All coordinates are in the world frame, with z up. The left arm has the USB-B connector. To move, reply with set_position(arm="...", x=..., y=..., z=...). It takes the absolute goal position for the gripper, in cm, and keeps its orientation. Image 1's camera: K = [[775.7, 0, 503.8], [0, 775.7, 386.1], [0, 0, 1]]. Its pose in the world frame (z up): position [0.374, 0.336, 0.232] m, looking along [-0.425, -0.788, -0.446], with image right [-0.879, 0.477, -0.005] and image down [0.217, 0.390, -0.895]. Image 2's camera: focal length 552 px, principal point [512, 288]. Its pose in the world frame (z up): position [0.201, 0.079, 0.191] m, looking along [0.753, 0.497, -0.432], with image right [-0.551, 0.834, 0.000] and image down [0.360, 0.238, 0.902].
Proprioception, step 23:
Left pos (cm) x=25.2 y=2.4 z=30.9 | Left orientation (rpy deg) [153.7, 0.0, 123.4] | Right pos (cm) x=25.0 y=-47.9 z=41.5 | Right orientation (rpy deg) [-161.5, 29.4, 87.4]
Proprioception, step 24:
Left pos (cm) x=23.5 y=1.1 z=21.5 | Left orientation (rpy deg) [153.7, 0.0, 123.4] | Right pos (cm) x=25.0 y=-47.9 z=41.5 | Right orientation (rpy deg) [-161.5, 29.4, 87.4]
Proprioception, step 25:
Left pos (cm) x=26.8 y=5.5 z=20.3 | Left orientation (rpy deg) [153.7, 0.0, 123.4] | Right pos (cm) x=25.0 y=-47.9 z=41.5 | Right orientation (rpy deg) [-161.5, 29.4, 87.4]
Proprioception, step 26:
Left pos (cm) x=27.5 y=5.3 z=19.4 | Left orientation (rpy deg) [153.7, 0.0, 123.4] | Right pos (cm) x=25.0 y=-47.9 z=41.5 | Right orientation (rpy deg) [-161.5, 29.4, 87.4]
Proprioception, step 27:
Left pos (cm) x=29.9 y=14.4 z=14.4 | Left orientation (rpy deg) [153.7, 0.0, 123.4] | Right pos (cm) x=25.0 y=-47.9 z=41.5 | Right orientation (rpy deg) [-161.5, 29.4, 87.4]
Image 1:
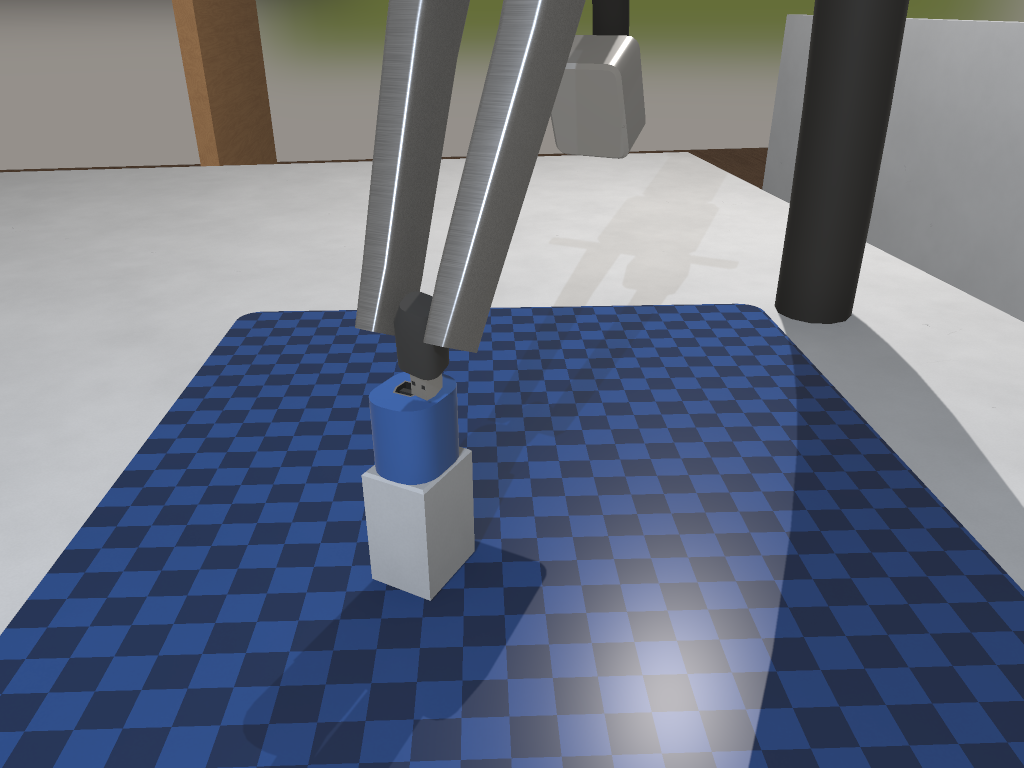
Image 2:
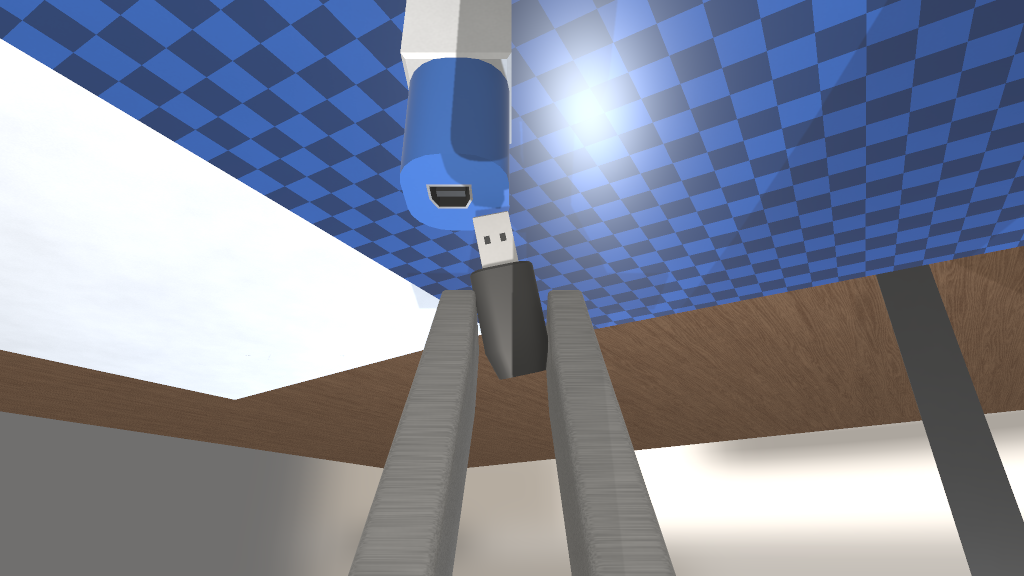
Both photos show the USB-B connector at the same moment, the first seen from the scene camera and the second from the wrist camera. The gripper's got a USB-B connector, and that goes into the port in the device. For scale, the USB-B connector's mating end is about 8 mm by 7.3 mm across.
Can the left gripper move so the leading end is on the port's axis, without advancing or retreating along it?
set_position(arm="left", x=30.1, y=13.5, z=14.4)
